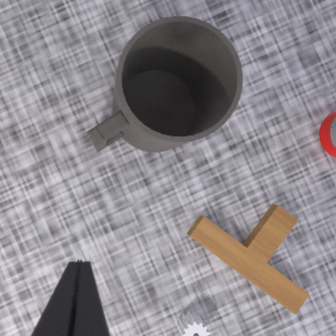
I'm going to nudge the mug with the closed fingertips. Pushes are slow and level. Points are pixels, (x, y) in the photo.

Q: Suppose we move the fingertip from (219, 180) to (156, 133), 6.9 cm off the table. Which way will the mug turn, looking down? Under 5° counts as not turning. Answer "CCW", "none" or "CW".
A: CW
